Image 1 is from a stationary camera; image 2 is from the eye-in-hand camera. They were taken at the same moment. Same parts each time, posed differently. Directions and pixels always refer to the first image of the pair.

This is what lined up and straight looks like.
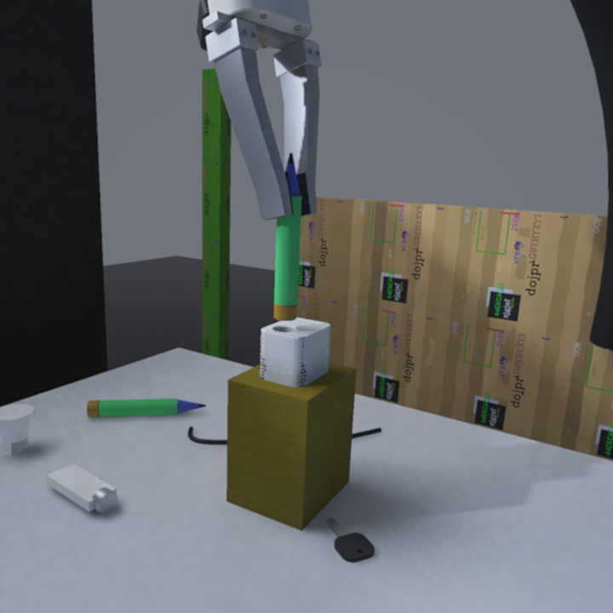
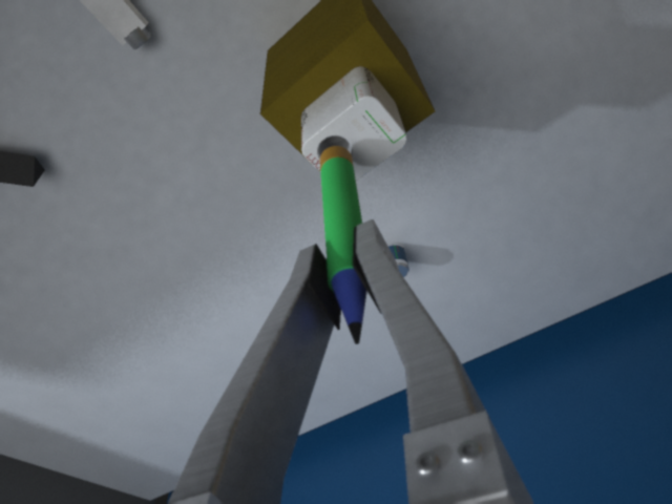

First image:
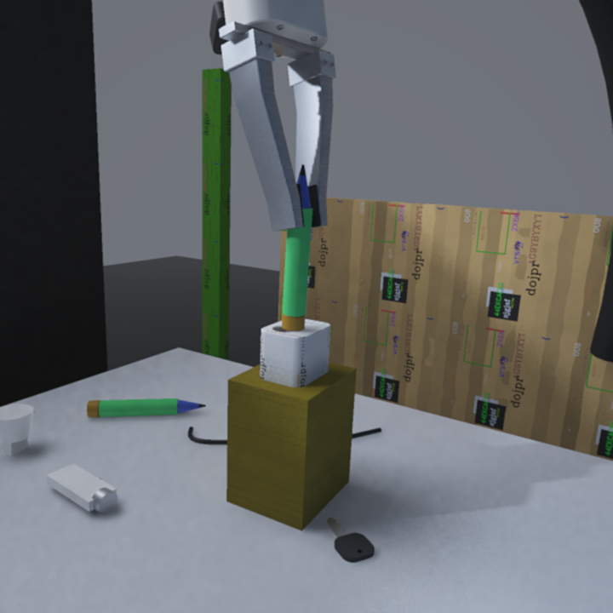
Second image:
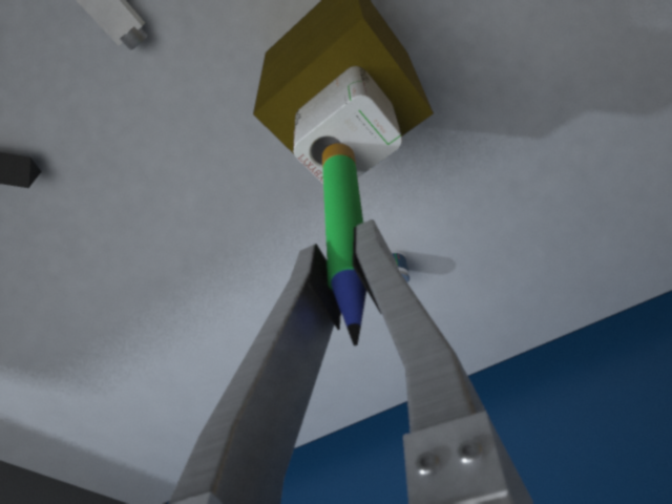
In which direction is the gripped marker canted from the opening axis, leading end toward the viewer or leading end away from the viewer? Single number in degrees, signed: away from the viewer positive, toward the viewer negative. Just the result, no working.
+2
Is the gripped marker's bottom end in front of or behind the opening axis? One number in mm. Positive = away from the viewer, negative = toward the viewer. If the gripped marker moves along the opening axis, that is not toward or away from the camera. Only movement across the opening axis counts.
-0.2
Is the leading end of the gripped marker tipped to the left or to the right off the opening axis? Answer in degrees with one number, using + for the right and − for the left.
-1
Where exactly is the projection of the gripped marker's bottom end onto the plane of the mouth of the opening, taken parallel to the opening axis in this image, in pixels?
(293, 329)
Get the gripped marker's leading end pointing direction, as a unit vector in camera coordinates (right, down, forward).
[-0.07, 0.96, 0.27]
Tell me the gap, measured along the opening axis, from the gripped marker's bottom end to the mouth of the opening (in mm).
0.5 mm

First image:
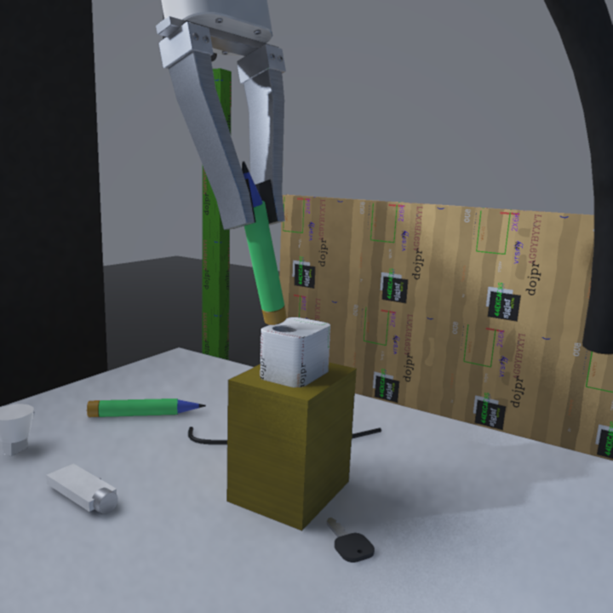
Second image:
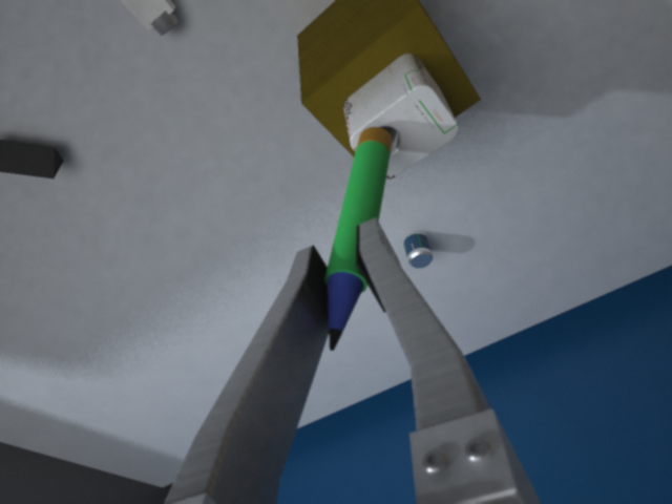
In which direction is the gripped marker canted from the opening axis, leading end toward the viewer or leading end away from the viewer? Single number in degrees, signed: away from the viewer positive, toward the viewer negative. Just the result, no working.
+12
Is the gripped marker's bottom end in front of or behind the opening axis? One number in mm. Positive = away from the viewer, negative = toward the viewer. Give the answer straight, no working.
+3.4
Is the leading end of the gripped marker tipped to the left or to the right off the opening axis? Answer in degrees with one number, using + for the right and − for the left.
+12
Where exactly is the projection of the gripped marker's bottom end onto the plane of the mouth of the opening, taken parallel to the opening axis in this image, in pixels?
(275, 327)
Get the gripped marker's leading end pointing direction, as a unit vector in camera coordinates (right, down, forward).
[0.16, 0.89, 0.43]
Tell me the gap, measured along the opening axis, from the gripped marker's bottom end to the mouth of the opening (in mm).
5.5 mm
